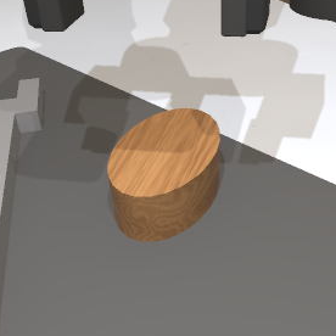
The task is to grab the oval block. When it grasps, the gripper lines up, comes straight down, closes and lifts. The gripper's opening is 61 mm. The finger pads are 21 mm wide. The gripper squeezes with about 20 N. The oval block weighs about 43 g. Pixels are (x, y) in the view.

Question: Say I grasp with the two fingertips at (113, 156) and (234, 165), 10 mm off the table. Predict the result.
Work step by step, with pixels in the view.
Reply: Way in: clear.
The fingers overlap it by 14 mm from their tips.
Width at the pads: 46 mm
Once gripped, the pads press on it head-on.
Weight: about 43 g
Center of mass: (167, 169), 11 mm horizontally from the middle of where it's gripped
The pads can hold that.
Answer: It's held firmly, and lifts cleanly.
